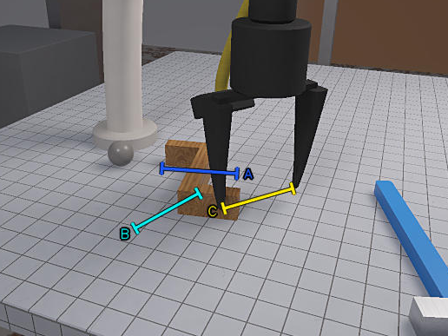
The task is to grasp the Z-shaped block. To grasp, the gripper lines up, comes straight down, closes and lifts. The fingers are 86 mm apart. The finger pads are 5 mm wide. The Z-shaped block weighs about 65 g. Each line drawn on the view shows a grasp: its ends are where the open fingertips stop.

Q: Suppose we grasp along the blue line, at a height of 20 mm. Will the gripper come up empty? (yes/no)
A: no
